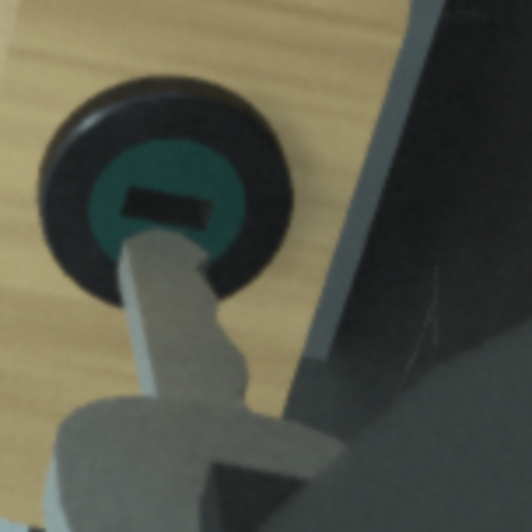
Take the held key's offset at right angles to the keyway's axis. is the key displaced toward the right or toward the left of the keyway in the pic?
toward the left
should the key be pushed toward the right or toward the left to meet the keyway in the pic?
toward the right
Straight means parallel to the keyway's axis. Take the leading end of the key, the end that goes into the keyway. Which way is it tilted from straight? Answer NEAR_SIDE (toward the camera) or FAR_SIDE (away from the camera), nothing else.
FAR_SIDE
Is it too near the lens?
Yes
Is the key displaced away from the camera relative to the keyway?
No
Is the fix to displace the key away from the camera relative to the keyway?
Yes
